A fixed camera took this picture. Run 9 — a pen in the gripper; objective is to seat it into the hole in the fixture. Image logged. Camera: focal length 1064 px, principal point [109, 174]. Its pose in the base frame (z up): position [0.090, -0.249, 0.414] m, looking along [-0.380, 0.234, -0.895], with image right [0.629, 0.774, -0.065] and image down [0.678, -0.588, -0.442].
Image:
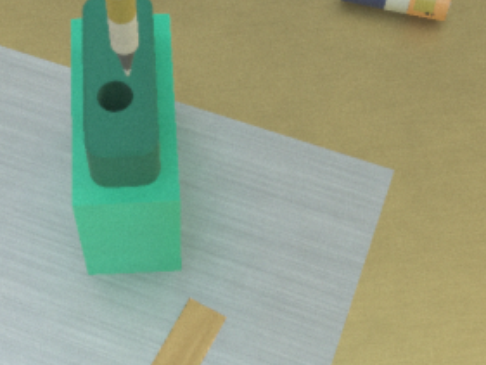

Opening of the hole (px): [115, 96]
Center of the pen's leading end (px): [127, 74]
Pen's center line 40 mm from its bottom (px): [121, 6]
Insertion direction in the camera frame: [0.07, 0.44, 0.89]
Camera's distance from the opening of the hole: 38.9 cm
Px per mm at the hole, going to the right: 2.7
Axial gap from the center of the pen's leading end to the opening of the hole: 26.7 mm
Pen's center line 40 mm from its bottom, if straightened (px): [121, 6]
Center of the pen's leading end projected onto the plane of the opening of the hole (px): [131, 113]
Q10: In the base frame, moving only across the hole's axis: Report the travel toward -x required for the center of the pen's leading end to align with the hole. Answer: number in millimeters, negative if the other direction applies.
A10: 9.5
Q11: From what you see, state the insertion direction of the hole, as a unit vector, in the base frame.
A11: [0.00, 0.00, -1.00]
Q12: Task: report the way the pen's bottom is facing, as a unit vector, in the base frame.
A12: [0.00, 0.00, -1.00]
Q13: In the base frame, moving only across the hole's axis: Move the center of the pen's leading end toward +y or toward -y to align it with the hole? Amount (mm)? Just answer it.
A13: +y, 0.1 mm
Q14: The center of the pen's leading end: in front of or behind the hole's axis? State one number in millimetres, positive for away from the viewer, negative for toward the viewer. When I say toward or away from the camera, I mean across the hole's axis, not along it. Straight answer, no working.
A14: -8.0
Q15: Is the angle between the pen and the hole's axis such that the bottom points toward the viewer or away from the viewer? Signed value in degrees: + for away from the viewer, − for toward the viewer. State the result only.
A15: 0
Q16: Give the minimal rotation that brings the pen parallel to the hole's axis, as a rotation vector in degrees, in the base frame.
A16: [0, 0, 0]
